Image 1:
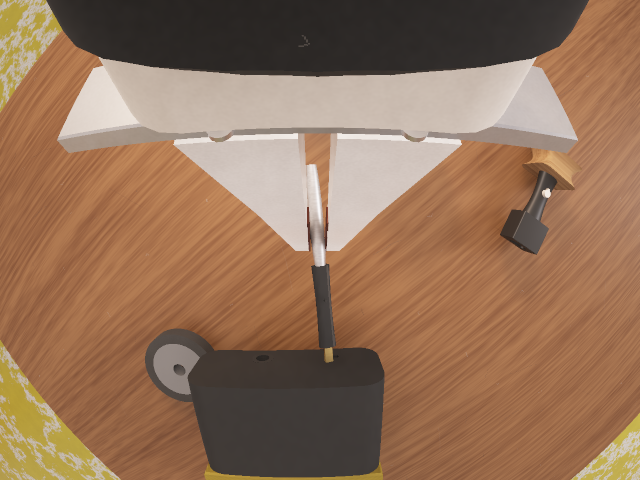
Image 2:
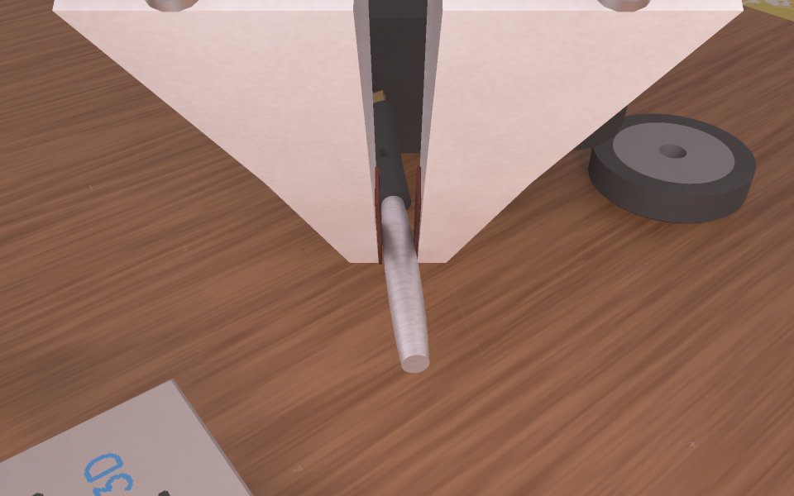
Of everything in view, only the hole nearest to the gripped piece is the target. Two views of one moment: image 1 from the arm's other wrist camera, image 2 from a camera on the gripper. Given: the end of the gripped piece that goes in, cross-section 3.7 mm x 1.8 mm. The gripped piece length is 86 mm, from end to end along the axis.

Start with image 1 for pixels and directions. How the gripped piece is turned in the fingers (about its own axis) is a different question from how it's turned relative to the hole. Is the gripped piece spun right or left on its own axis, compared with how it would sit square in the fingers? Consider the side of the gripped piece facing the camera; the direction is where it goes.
Right
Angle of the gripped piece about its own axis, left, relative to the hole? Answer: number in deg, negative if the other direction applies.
-17
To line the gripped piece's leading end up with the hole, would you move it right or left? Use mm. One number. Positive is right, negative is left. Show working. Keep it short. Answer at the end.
Tip at x=329, y=361, hole at x=333, y=356
Gap along the axis ≈ 2.6 mm
Pushed straight in, it lands at x=329, y=366
Its miss has a component of 5.0 px left
Scale that way ≈ 2.16 px/mm
Offset = 5.0 / 2.16 = 2.3 mm
=> 2.3
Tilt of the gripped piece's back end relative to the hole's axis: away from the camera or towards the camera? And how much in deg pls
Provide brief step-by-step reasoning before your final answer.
If it were straight, the gripped piece would be seen about 62° from end-on
It's seen about 64° from end-on
Its back end leans 64 - 62 = 2° away from the camera, so its tip points towards the camera
=> Away, 2°
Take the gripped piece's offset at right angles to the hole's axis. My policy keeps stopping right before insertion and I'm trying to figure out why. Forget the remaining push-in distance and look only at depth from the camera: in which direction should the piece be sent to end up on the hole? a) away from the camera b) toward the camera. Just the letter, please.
a
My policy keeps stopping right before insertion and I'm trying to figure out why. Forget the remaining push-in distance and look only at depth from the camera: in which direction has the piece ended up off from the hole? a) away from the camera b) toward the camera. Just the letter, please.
b
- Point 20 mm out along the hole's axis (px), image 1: x=332, y=317
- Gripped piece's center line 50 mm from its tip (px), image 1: x=318, y=251
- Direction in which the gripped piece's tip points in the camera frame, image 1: [0.09, 0.99, 0.11]
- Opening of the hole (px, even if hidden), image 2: x=367, y=125
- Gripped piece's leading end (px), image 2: x=376, y=95
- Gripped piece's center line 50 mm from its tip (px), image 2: x=395, y=222
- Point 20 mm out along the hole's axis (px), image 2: x=368, y=167
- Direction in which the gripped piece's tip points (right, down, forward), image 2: [-0.09, -0.65, 0.76]
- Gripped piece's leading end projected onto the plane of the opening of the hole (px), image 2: x=376, y=90
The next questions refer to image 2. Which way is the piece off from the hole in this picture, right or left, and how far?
Right, 2.6 mm
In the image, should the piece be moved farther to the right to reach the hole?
No
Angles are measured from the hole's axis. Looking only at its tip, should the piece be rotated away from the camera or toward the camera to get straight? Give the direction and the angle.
Away from the camera, 2°
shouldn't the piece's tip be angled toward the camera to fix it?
no
